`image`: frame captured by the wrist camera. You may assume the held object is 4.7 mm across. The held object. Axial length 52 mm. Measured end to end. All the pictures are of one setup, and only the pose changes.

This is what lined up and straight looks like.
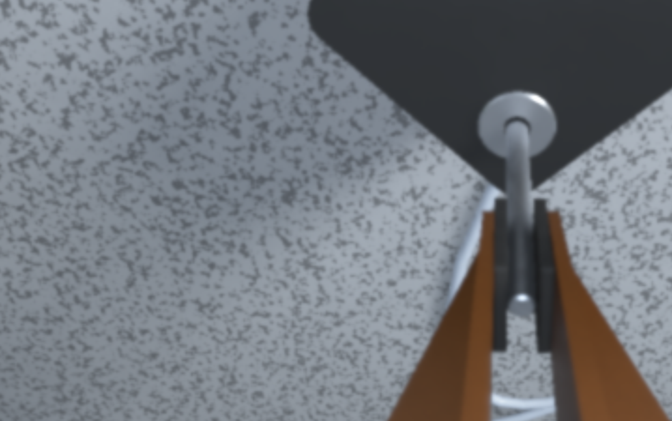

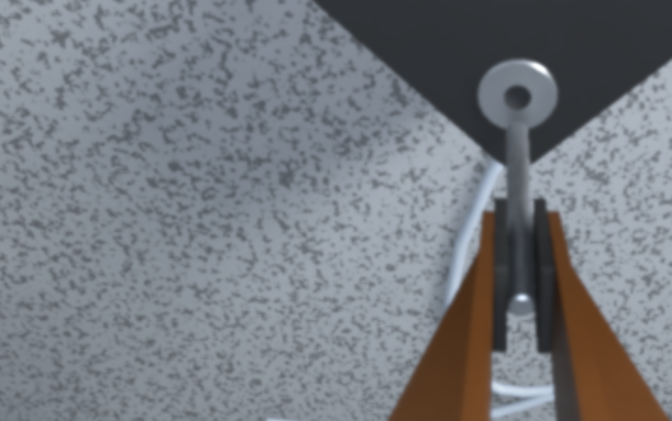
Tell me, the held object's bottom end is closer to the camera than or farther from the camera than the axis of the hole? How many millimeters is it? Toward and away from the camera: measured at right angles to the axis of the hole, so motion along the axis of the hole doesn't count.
6.5 mm farther
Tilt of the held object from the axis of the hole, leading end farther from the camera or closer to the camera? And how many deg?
0°
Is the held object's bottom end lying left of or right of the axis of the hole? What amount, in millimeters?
0.3 mm left
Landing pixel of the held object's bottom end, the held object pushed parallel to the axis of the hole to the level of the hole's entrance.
(516, 124)
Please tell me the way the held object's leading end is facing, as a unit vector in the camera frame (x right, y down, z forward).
[0.02, -0.66, 0.76]
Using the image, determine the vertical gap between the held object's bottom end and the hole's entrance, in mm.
2.5

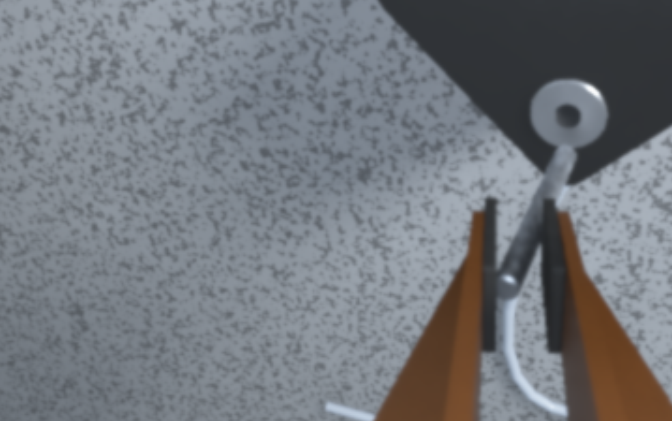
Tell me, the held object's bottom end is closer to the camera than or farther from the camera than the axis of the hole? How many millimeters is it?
6.7 mm farther
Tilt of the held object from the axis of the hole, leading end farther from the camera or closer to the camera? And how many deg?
7° farther
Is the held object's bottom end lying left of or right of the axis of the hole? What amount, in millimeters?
1.4 mm right
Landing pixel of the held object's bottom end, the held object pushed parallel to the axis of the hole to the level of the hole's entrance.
(568, 143)
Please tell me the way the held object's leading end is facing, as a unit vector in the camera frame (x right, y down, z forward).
[0.27, -0.50, 0.82]
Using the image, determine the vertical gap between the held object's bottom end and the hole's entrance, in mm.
4.6

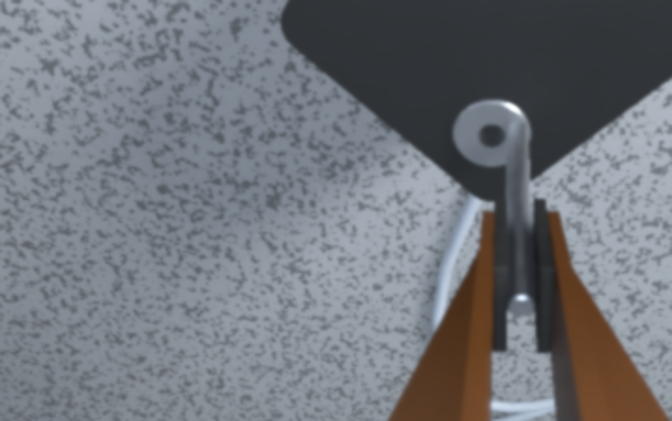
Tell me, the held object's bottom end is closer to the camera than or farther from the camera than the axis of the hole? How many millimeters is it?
1.4 mm closer
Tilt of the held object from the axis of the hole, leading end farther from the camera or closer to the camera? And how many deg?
0°
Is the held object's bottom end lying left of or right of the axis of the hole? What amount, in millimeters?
5.4 mm right
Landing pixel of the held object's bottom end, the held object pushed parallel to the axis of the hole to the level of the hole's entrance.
(516, 130)
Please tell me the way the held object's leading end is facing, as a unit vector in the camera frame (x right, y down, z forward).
[0.02, -0.66, 0.76]
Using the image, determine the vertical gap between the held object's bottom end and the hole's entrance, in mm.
0.2
